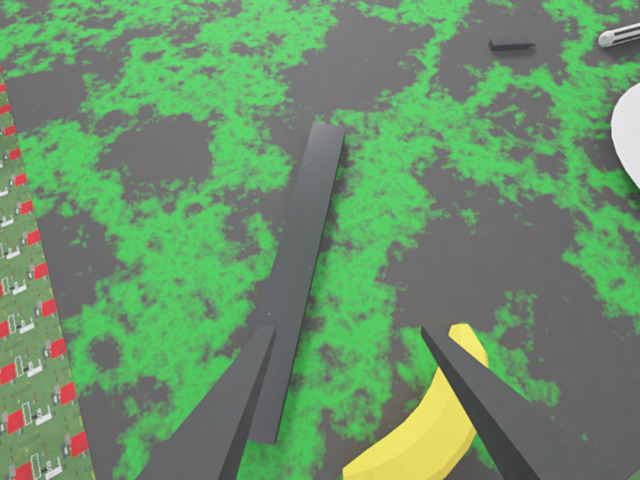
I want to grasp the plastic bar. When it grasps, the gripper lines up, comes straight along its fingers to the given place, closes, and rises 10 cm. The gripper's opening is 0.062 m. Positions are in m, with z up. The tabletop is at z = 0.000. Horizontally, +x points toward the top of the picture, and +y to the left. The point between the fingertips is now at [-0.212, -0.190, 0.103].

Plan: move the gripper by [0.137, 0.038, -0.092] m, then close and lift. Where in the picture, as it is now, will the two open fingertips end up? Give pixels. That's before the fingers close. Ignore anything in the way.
[254, 187] and [327, 186]

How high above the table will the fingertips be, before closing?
0.010 m

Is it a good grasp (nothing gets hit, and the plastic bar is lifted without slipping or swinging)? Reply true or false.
false

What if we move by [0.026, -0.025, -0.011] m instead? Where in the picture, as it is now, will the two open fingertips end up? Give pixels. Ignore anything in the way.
[331, 281] and [458, 280]

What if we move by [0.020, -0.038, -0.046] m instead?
[354, 308] and [461, 307]

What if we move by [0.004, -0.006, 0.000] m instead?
[290, 320] and [433, 320]

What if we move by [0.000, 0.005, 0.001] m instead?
[264, 329] and [409, 329]

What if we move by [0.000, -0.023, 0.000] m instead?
[329, 330] and [474, 329]

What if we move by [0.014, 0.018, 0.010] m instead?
[231, 293] and [378, 292]

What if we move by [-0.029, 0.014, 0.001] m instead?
[235, 404] and [394, 404]

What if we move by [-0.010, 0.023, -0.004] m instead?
[222, 355] and [366, 354]
